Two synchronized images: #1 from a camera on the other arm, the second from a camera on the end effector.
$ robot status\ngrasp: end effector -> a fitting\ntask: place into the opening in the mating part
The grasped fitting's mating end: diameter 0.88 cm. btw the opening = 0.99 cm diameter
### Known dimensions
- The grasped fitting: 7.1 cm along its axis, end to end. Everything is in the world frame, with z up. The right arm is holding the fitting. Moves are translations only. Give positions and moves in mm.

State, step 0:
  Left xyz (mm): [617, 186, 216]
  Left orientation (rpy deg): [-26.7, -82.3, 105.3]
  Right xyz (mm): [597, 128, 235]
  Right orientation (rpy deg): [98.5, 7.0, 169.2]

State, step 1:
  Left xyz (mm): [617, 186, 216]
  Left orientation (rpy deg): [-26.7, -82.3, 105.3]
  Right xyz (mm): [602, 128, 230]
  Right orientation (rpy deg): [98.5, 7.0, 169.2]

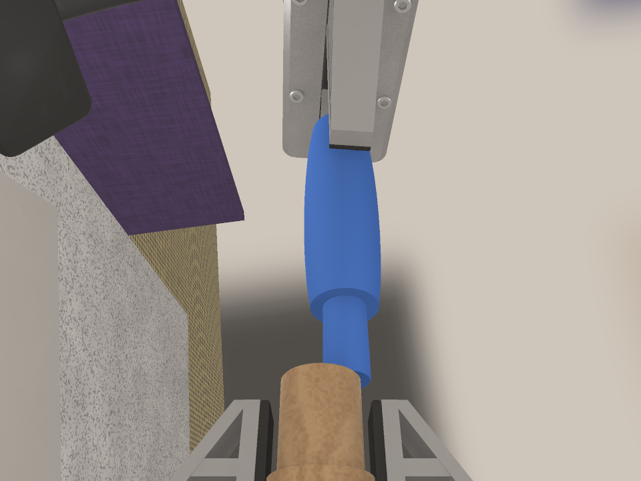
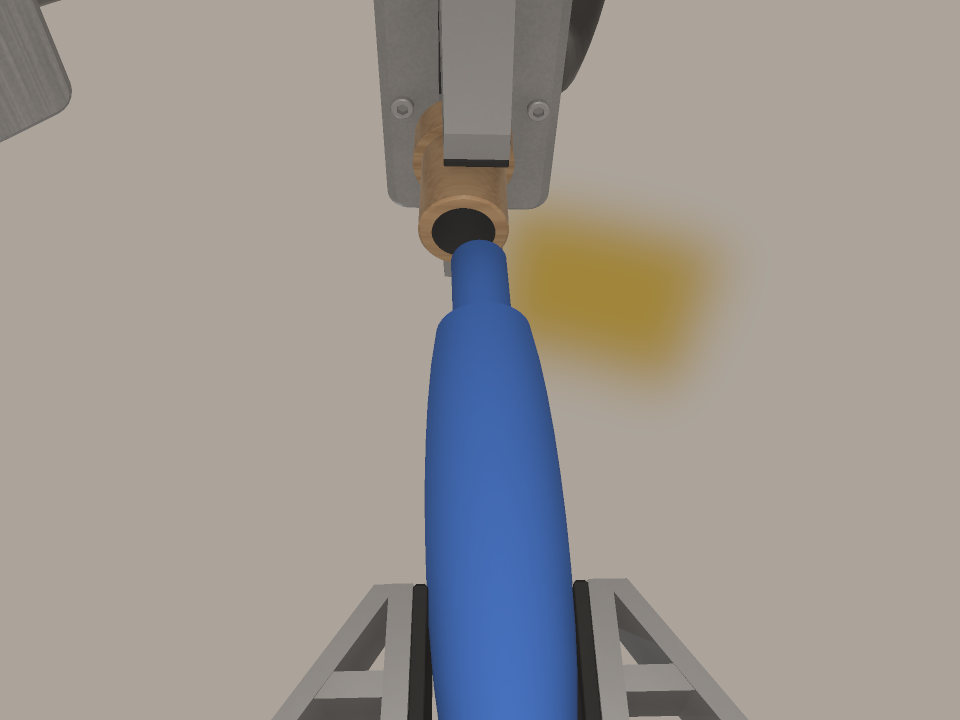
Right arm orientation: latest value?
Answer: [98.5, 7.0, 169.2]
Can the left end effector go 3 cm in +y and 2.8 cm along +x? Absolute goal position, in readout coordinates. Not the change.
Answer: [645, 216, 216]
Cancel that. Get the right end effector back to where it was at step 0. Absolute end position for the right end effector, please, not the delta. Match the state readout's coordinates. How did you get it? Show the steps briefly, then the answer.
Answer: Now at [602, 128, 230]
Move by [-5, 0, 5]
x: 602 - 5 = 597
y: 128 + 0 = 128
z: 230 + 5 = 235
Final answer: [597, 128, 235]
